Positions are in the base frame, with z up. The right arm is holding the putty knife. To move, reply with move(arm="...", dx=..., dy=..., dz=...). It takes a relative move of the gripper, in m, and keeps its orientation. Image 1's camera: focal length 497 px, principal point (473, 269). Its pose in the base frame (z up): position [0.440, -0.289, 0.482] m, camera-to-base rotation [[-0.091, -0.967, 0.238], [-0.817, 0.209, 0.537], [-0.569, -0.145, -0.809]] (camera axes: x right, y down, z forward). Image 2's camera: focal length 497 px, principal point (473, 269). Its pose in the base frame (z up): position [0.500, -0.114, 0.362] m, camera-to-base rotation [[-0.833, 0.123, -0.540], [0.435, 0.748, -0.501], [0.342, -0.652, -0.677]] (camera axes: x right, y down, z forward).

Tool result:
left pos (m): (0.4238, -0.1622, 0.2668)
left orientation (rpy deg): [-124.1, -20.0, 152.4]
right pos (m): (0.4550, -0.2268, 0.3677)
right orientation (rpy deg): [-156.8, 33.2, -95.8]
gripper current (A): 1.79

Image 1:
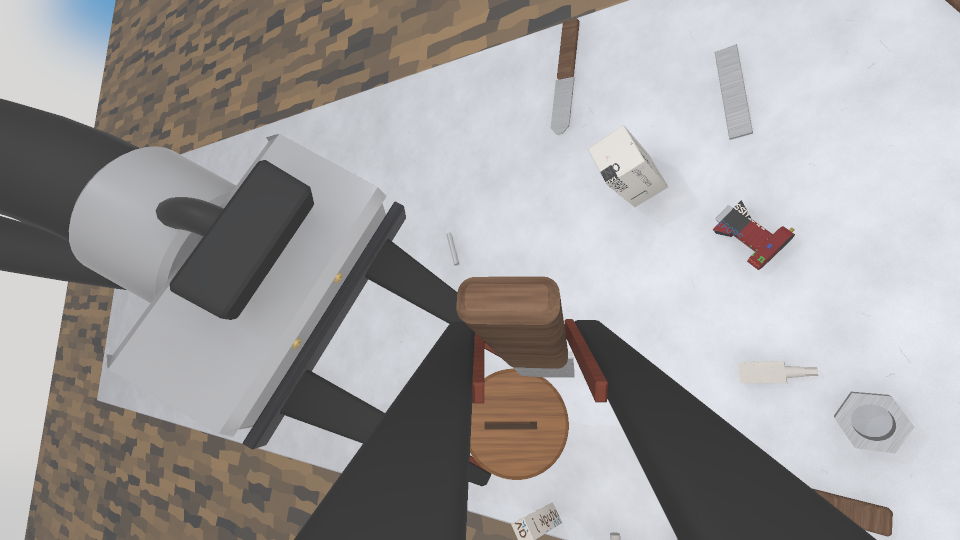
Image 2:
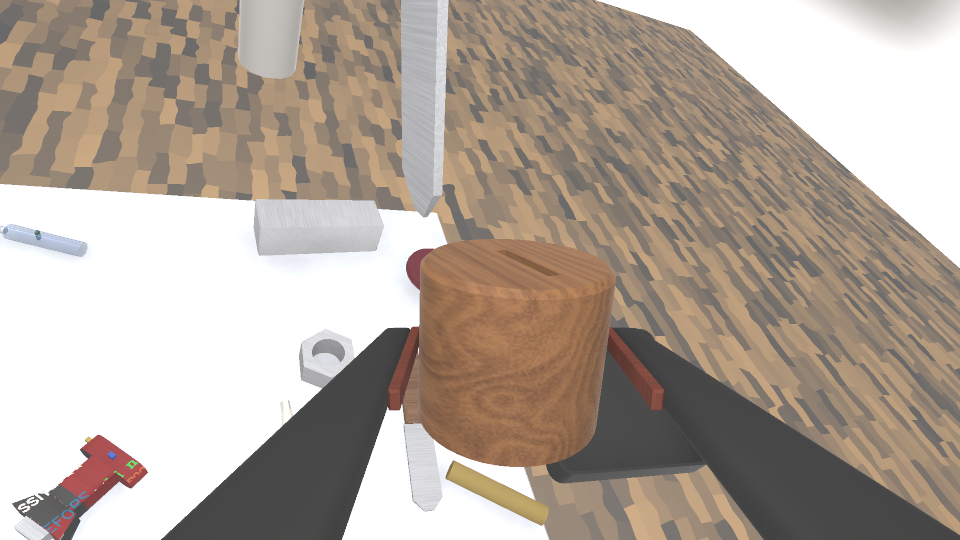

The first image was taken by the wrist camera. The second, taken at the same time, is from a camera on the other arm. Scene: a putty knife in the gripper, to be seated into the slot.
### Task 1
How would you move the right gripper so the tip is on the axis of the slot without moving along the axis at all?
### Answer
move(arm="right", dx=-0.0193, dy=0.0150, dz=0.0099)
